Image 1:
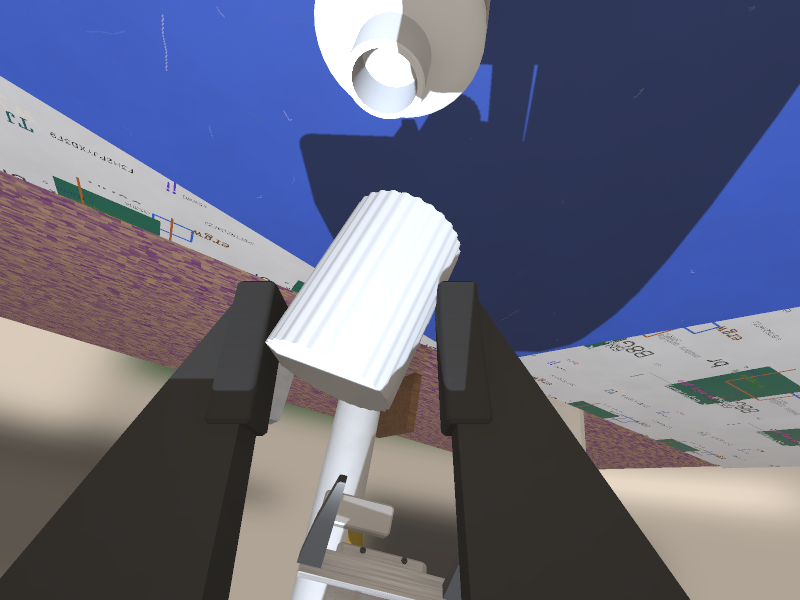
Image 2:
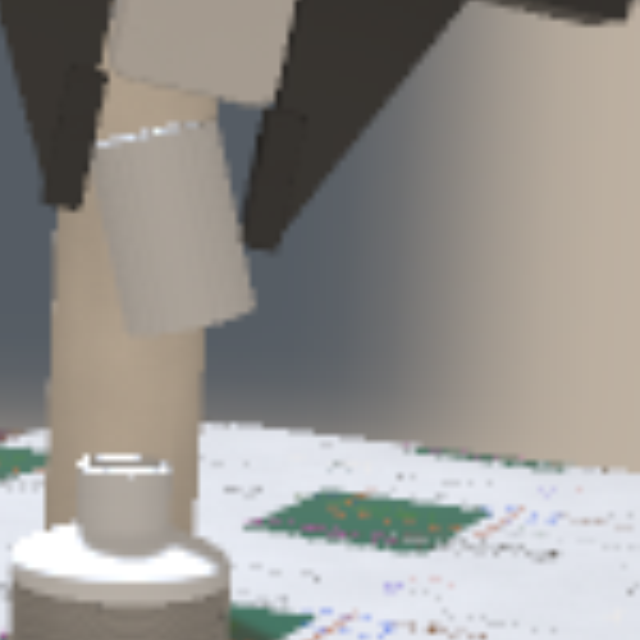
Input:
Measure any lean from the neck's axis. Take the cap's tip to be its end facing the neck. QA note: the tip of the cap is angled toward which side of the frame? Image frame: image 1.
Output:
Right
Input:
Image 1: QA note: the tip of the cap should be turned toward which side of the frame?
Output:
Left
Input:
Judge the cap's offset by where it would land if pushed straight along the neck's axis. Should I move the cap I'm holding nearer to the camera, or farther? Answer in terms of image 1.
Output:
I should move it nearer.
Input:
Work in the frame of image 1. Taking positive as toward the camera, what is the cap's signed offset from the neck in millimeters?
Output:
-10.7 mm
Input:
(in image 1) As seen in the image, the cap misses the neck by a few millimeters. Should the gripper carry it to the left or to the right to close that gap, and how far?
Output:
To the left, 11.4 mm
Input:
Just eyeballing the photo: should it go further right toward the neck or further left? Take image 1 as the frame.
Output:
It should go further left.
